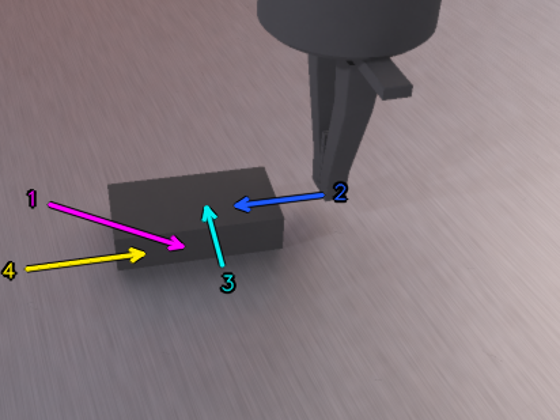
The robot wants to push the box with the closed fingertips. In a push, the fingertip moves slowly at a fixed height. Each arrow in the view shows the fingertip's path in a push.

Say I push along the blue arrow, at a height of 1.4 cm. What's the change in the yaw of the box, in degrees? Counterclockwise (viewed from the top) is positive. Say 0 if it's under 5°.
0
